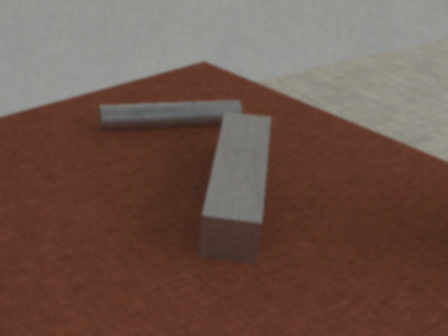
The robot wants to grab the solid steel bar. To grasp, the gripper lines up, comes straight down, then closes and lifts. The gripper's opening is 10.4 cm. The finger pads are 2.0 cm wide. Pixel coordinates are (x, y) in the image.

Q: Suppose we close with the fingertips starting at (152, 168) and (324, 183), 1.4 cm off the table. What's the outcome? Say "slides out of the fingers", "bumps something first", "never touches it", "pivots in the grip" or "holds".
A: holds
